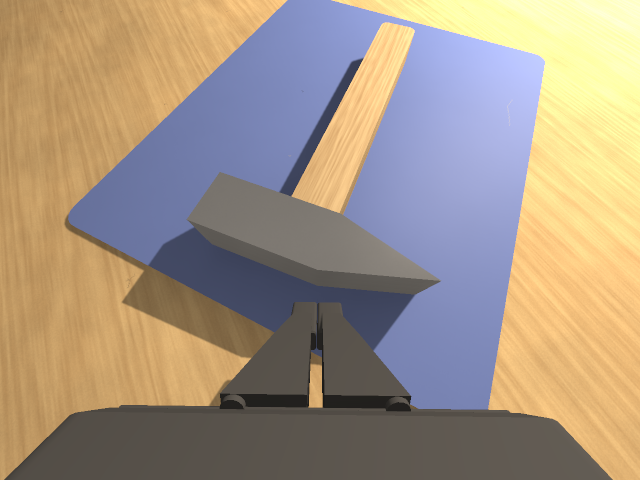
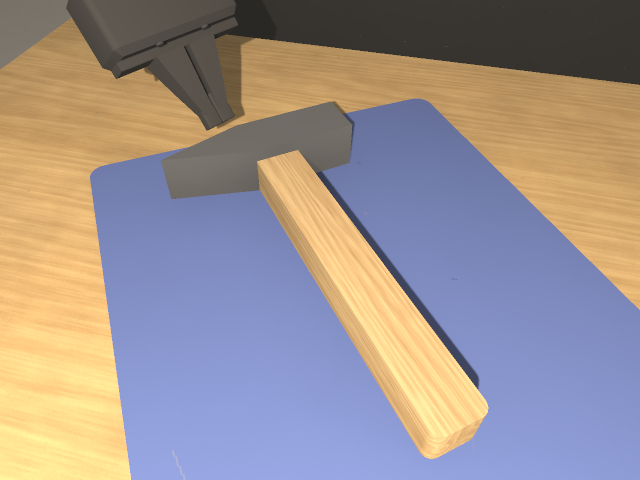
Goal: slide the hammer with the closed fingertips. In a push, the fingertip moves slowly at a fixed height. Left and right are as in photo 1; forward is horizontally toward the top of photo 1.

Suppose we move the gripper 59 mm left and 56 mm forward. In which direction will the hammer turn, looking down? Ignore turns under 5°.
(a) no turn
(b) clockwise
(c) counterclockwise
b

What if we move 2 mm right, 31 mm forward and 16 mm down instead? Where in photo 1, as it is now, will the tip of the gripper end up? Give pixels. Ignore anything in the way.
[320, 256]
